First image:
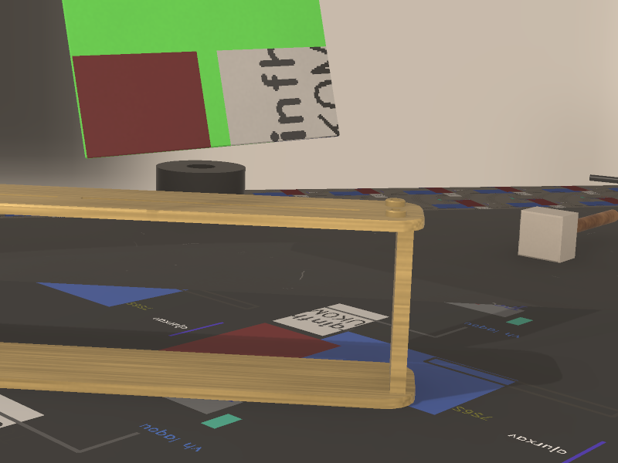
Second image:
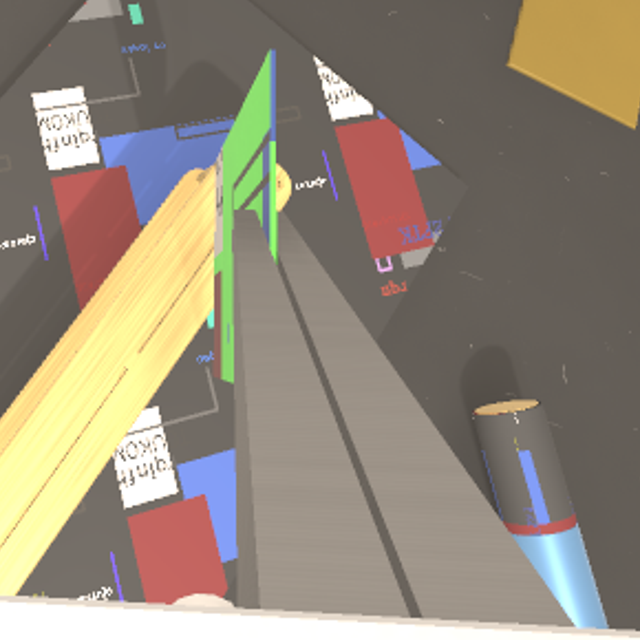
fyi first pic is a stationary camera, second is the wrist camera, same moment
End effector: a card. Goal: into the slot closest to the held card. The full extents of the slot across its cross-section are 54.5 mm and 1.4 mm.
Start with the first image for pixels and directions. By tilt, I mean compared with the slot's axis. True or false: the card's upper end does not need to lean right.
false
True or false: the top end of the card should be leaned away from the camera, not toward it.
False
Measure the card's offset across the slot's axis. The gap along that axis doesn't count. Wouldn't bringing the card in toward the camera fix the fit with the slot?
No
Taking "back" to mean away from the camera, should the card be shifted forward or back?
back
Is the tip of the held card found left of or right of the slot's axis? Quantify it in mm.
right, 0.1 mm
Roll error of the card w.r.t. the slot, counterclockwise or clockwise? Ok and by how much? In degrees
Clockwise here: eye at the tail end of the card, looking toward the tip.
counterclockwise, 35.5 degrees
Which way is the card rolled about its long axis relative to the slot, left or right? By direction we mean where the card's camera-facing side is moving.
right
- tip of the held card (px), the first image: [220, 146]
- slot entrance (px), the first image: [219, 203]
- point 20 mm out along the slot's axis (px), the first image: [221, 100]
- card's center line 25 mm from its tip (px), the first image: [201, 18]
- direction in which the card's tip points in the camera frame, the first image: [0.15, 0.99, -0.02]
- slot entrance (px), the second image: [195, 269]
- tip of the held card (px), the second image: [216, 266]
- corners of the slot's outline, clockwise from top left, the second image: [246, 193], [250, 197], [141, 351], [136, 348]
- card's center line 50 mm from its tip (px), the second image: [242, 243]
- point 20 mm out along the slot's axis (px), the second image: [225, 260]
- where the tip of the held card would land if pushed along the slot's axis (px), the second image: [199, 271]
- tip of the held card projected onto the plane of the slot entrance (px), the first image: [219, 205]
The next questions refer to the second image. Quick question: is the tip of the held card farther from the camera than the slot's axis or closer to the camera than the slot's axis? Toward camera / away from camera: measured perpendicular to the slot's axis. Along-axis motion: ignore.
farther
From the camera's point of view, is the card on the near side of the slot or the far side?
The far side.
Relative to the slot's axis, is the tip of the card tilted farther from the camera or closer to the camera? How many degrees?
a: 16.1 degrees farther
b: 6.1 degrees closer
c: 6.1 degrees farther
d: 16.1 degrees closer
a
